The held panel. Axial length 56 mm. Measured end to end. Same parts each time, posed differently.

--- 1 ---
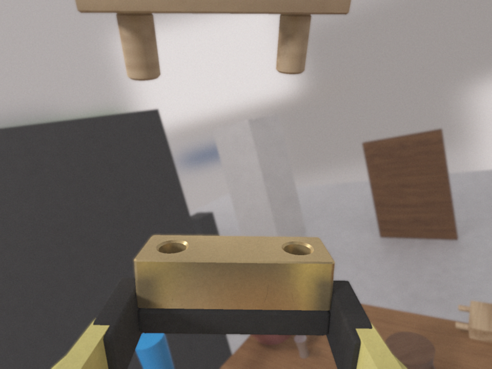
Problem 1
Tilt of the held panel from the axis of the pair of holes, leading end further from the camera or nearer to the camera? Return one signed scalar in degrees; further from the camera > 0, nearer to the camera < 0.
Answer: 20
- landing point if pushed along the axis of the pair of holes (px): x=222, y=251

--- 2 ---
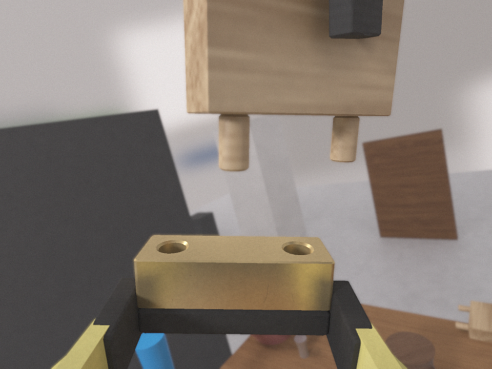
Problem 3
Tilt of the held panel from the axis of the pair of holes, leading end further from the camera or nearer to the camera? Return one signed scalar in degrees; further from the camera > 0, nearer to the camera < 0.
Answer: 0
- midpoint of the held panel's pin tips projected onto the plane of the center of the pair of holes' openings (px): x=289, y=246

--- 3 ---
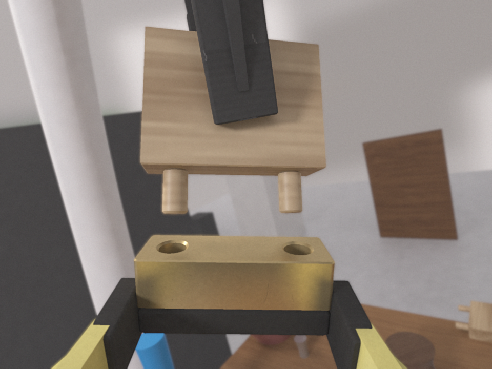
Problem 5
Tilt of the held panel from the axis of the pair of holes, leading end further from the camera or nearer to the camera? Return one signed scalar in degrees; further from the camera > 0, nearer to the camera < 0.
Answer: -21
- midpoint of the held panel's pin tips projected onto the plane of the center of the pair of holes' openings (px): x=234, y=236

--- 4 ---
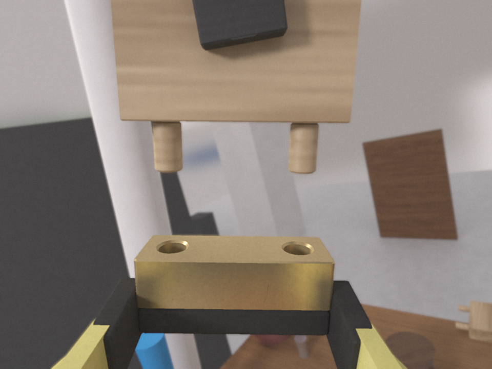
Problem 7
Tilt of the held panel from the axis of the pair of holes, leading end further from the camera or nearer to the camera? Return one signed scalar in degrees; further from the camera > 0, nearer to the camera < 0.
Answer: 0
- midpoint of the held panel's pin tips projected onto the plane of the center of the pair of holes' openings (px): x=235, y=247

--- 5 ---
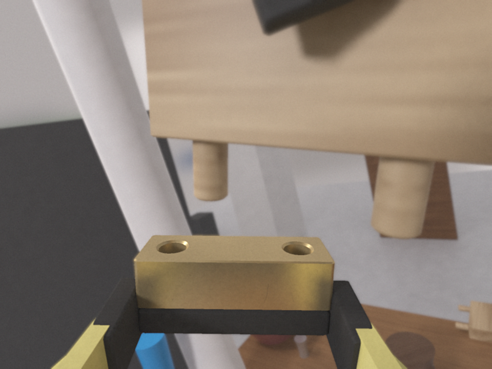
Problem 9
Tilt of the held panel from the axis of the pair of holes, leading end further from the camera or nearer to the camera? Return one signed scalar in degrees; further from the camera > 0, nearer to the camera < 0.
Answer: 3
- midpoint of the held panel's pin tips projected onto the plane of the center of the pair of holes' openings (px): x=285, y=299

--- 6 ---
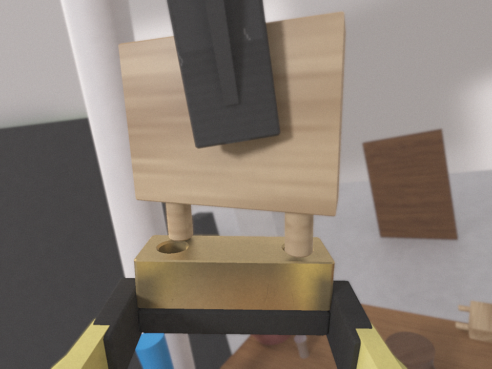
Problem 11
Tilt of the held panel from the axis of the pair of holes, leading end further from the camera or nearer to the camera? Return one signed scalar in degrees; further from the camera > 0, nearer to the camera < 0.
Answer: 0
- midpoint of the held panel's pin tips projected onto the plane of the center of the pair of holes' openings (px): x=235, y=247
